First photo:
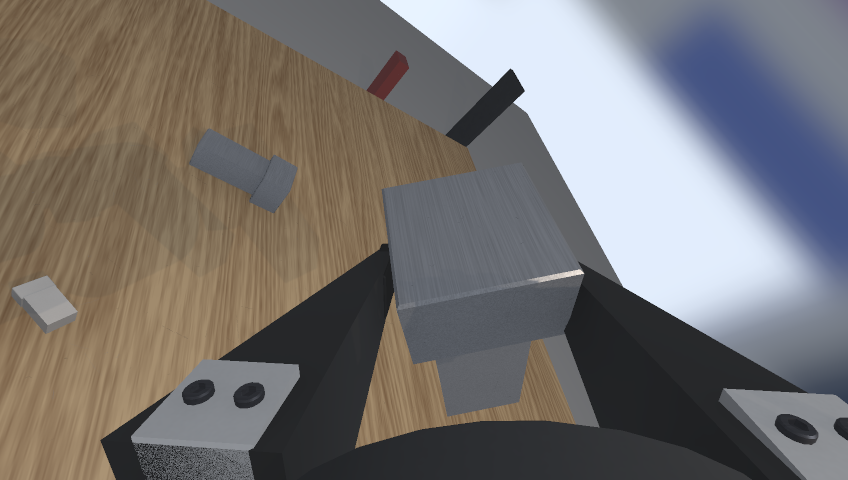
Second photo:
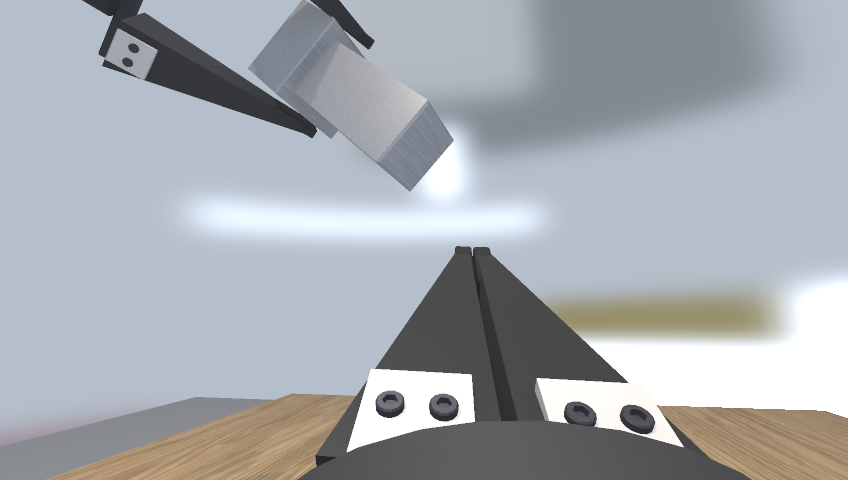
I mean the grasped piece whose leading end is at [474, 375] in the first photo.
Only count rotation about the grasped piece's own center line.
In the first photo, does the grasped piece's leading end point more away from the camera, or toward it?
away
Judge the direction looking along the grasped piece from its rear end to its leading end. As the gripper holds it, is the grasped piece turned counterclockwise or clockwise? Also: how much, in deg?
counterclockwise, 13°
